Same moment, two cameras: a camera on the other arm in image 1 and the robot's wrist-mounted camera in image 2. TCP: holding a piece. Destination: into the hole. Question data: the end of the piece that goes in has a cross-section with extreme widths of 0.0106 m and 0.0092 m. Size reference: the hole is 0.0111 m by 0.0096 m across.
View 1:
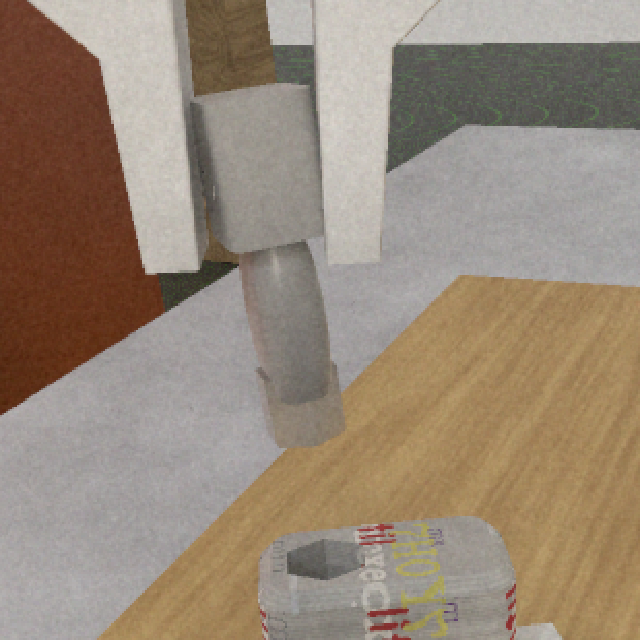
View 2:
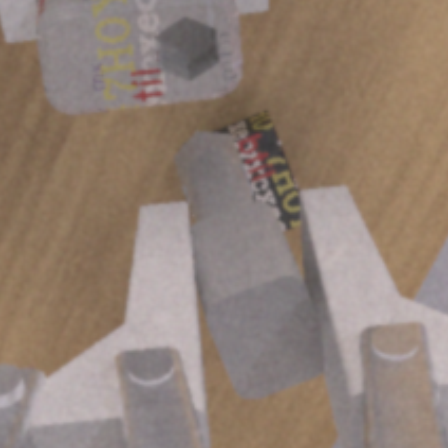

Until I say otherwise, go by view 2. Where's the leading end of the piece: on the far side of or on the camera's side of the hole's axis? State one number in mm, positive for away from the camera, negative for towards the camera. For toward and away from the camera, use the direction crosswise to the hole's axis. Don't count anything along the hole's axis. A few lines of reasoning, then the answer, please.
View 2: leading end at (207, 158), hole at (187, 49)
View 1: leading end at (307, 433), hole at (325, 559)
Let g be the gap along the axis, d the offset away from view 2's camera, and s the offset to the right in view 2
s ≈ -0.4 mm
In view 2 it looks 16.5 mm out along the axis: 0.44 g + 0.9 d = 16.5
In view 1 it looks 16.3 mm out along the axis: 0.88 g + 0.46 d - 0.04 s = 16.3
Solving: g = 12.0 mm, d = 12.5 mm
So: 12.5
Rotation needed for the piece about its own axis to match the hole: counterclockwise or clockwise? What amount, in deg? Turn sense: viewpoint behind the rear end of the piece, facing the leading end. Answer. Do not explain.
14° clockwise
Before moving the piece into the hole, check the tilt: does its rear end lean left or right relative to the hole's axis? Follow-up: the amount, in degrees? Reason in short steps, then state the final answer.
Leading end at (207, 158)
30 mm back along its center line: (249, 280)
If it were straight, that would be at (233, 283)
The difference has a component of 16.6 px right
At about 7.99 px/mm, that's 16.6 / 7.99 = 2.1 mm
Its rear end leans asin(2.1 / 30) = 4° that way, so its leading end points left
So: 4° right
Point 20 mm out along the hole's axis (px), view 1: (309, 406)
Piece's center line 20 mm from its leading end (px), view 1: (279, 280)
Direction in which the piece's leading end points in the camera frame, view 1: [0.14, 0.89, 0.44]
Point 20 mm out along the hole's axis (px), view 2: (200, 112)
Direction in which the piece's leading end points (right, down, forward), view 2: [-0.17, -0.43, 0.89]
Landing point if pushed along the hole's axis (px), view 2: (199, 119)
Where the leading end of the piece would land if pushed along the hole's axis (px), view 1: (316, 516)
